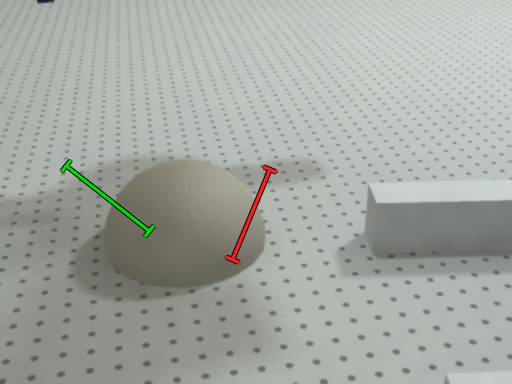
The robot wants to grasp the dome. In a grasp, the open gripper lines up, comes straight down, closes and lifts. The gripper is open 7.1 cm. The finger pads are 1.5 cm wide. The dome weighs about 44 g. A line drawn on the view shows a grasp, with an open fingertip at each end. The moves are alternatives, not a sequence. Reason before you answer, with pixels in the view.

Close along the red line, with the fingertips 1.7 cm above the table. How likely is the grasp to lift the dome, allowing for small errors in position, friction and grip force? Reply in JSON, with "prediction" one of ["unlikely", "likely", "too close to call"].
Open fingertips: (232, 259) and (270, 169)
Way in: clear.
The fingers overlap it by 0.8 cm from their tips.
They meet a corner or a slope.
That's too steep for friction to hold.
Answer: {"prediction": "unlikely"}

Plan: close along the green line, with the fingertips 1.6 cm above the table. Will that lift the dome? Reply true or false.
Open fingertips: (66, 165) and (149, 231)
Way in: a finger hits the dome at (164, 197).
Answer: false
